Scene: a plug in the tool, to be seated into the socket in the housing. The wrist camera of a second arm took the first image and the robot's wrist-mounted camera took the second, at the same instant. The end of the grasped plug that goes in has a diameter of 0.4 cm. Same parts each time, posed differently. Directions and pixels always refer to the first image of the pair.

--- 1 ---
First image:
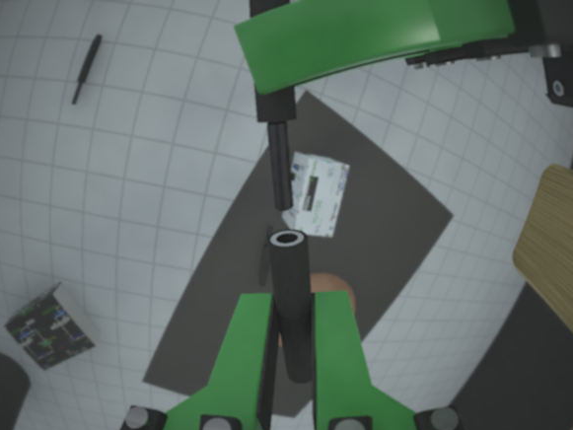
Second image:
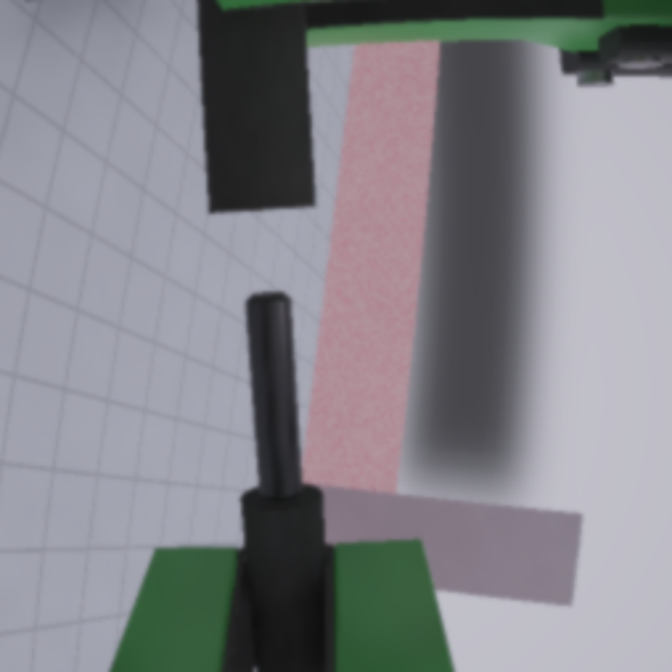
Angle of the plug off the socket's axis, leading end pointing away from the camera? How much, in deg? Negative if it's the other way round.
0.0

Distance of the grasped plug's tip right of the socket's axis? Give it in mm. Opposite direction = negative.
0.0

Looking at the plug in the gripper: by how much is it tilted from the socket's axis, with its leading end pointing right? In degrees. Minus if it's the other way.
0.0
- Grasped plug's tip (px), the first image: (284, 208)
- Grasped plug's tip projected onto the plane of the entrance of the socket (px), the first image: (287, 238)

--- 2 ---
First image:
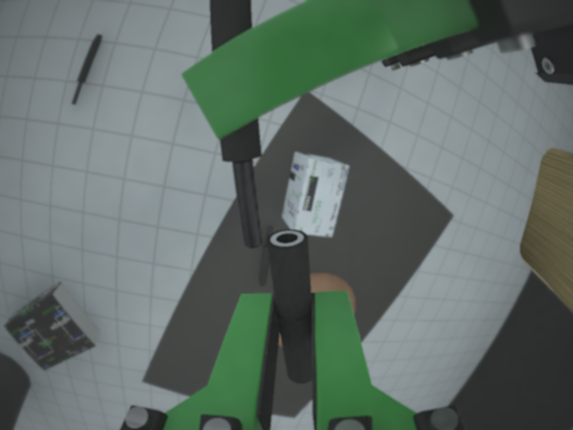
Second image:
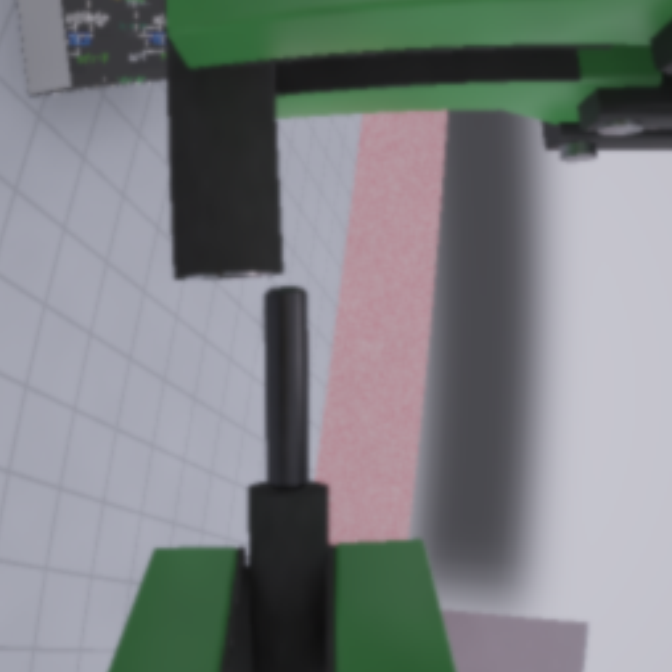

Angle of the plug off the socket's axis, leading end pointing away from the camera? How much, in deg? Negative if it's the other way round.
-2.4

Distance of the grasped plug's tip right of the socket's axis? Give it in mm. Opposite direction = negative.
-7.1
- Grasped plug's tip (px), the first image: (253, 245)
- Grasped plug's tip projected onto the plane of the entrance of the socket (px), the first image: (254, 248)

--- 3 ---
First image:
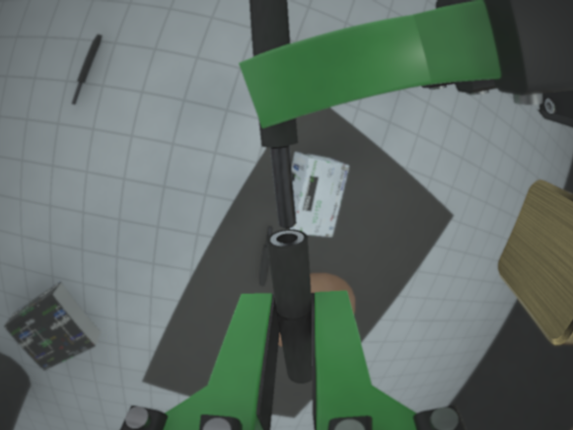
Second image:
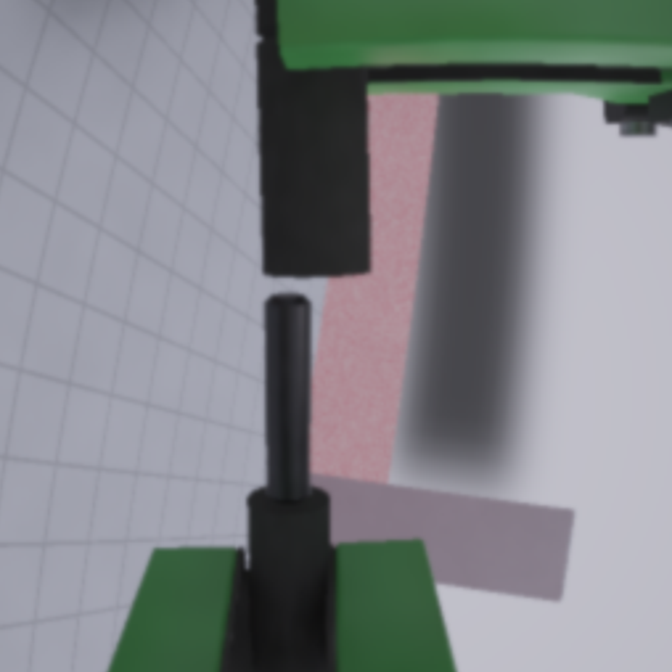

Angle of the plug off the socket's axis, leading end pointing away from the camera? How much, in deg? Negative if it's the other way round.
-1.9

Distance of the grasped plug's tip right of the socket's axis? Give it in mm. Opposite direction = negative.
0.4

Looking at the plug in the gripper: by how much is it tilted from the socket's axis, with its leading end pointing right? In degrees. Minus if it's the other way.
0.8
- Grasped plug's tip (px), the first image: (287, 226)
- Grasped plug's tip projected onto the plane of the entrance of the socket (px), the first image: (288, 233)
